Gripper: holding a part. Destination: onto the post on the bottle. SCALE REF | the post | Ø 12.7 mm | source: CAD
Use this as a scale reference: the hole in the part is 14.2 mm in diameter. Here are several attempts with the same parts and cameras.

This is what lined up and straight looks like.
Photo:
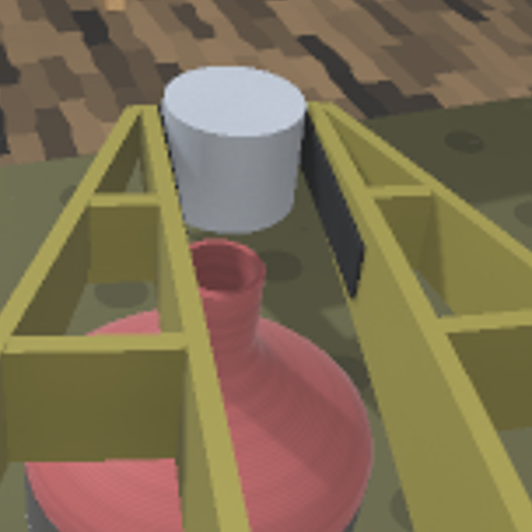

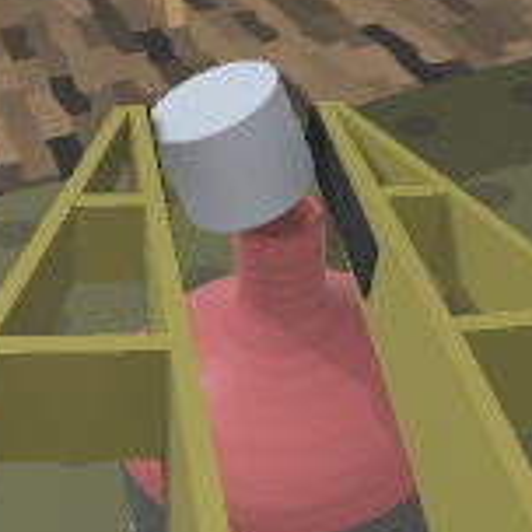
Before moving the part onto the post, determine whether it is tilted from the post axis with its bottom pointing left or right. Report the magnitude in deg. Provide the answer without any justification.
18° right

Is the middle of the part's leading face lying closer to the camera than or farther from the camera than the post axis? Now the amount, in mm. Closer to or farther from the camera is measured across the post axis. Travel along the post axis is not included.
5.7 mm closer
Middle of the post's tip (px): (277, 214)
